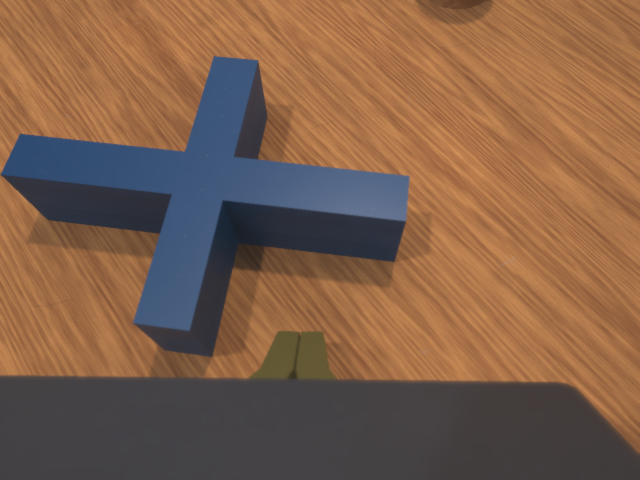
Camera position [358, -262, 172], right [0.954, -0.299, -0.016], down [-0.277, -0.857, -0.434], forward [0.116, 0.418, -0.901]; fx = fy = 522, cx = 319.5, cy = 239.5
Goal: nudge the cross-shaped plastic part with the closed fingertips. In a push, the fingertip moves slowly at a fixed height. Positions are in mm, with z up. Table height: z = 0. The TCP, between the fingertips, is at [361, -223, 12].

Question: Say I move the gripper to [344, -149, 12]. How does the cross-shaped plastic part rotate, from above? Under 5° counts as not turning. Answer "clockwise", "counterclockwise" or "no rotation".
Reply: no rotation

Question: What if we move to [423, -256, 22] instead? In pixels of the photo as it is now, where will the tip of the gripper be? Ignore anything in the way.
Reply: [544, 393]

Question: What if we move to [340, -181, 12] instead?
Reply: [204, 254]
